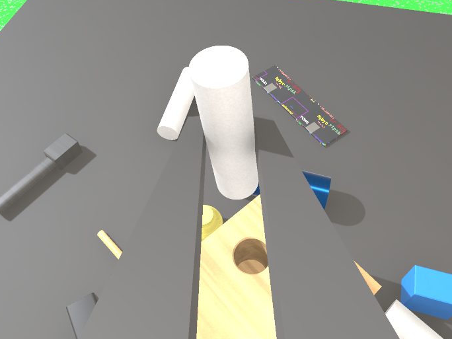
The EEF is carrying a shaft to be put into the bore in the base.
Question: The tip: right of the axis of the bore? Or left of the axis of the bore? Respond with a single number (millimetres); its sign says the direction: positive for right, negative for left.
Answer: -8.0
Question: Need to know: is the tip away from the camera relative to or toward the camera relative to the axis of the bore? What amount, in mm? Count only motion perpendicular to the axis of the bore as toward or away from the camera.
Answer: away, 15.3 mm
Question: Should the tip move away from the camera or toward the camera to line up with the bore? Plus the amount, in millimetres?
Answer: toward, 15.3 mm
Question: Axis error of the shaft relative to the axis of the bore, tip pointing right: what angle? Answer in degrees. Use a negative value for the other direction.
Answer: 5
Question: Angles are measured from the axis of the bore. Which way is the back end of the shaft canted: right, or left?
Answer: It's canted left.
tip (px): [237, 180]
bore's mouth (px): [252, 255]
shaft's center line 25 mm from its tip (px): [232, 150]
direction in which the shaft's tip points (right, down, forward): [0.09, 0.60, 0.79]
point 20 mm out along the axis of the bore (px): [253, 240]
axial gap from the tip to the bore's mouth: 51.0 mm
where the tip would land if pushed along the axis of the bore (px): [237, 227]
